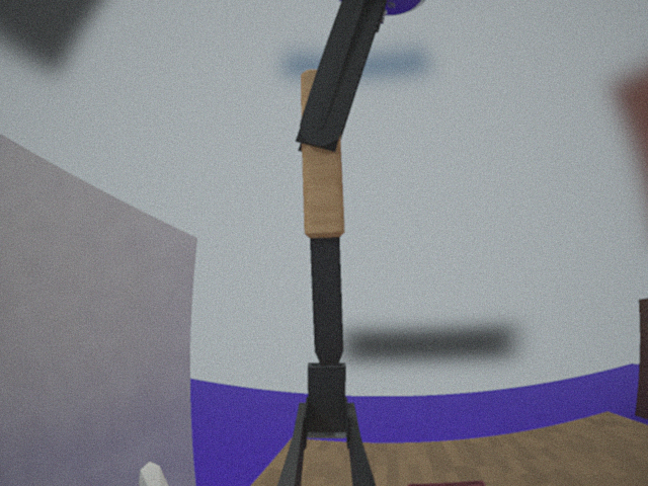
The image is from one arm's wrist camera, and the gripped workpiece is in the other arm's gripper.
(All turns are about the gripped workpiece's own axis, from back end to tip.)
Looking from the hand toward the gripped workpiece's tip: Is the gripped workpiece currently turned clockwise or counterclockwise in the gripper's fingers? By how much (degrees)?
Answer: 0 deg
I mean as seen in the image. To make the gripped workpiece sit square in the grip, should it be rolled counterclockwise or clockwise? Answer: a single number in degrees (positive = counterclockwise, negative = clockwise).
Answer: 0
